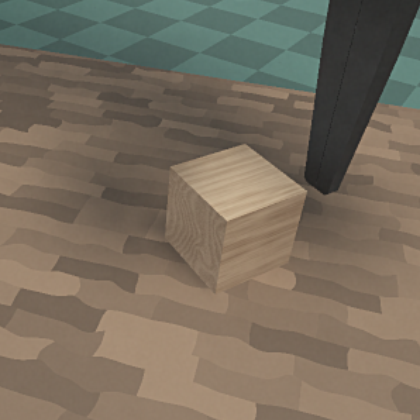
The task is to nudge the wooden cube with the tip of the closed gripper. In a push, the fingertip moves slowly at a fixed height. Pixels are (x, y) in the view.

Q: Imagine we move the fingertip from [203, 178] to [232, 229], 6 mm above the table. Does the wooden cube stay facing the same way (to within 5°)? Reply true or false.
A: false
